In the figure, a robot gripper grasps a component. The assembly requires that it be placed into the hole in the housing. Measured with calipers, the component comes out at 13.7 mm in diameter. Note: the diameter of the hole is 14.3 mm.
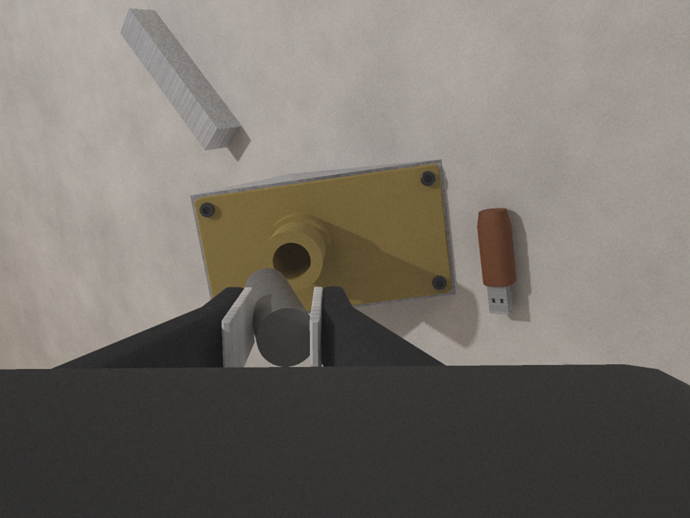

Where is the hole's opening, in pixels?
(291, 261)
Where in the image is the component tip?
(266, 289)
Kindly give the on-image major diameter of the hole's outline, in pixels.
38 px
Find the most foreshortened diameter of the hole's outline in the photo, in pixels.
37 px
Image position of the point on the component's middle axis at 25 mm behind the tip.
(275, 309)
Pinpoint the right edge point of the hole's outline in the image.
(310, 261)
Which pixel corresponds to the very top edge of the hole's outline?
(291, 242)
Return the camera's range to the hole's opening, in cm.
21.3 cm
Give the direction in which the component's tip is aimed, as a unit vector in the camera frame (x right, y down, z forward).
[-0.21, -0.15, 0.97]
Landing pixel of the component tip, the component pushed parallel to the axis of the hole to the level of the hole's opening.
(281, 263)
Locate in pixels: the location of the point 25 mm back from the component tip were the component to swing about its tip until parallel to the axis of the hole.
(253, 315)
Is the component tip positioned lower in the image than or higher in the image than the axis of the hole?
Lower
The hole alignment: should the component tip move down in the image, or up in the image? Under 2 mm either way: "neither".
neither
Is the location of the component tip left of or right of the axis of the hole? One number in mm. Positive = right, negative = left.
-4
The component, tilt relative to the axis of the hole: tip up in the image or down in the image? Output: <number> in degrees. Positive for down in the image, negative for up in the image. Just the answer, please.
3
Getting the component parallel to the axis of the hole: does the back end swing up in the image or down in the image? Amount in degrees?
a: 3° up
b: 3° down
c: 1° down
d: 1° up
b
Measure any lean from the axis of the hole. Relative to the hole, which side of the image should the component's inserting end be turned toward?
Right
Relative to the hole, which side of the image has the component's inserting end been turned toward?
Left
